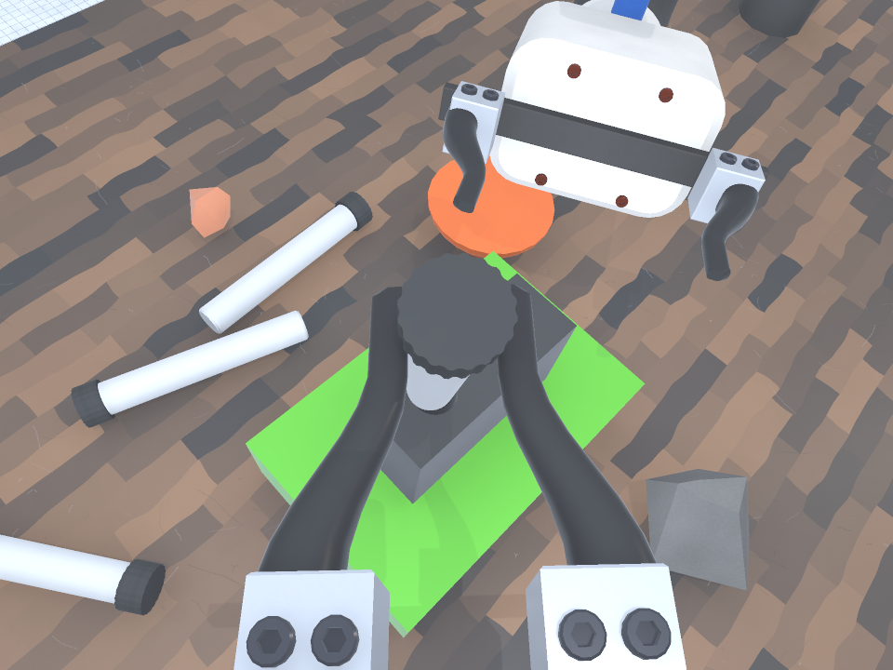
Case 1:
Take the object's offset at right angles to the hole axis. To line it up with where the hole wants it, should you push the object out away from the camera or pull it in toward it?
Push out

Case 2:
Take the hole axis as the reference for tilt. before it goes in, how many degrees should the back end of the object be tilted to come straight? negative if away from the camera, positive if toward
-17°

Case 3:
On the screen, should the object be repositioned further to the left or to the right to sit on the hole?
It should be repositioned further to the right.

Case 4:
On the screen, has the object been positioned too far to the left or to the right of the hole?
It has been positioned too far to the left.
